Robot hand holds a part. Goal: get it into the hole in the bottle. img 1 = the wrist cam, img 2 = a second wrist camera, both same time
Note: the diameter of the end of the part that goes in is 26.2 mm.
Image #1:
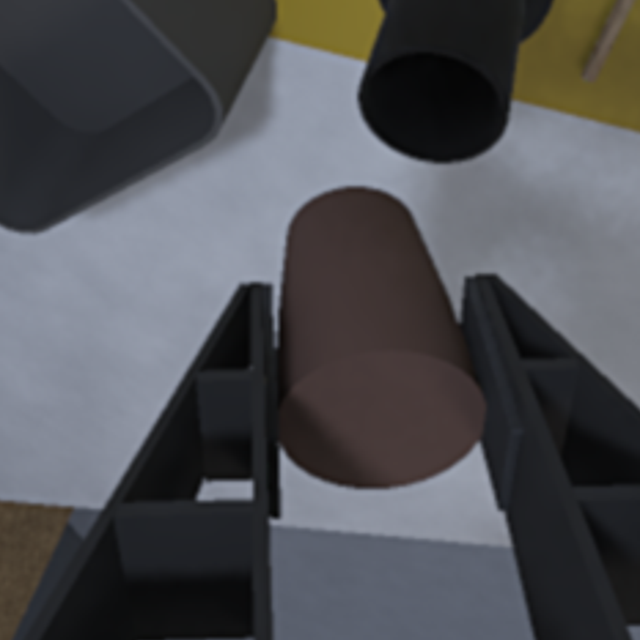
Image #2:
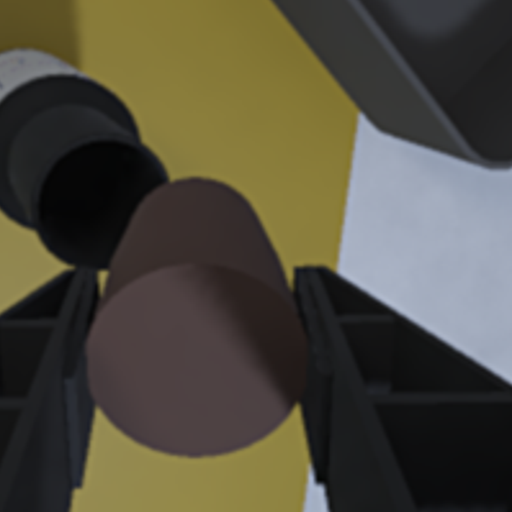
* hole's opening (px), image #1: (431, 108)
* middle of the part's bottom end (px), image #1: (351, 237)
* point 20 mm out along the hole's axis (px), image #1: (413, 178)
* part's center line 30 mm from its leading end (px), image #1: (374, 381)
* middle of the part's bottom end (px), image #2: (195, 238)
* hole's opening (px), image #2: (103, 203)
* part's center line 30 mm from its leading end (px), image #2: (196, 334)
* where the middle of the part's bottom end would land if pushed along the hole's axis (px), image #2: (141, 189)
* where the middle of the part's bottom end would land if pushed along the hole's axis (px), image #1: (390, 110)
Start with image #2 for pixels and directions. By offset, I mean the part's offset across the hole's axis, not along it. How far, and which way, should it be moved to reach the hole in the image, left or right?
8 mm left
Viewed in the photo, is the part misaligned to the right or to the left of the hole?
Right
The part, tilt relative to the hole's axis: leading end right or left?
right
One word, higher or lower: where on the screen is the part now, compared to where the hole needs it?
higher
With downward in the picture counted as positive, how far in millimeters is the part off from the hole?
-2 mm
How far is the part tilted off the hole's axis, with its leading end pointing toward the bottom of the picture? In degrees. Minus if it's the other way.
-7
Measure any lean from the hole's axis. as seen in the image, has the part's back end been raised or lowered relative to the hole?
it's been lowered.
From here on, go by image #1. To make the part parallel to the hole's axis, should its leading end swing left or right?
right
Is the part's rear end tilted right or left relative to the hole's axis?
right
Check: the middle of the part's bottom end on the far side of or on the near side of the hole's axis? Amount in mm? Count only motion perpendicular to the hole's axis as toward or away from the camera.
far side, 3 mm
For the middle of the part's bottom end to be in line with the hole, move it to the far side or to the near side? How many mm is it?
near side, 3 mm
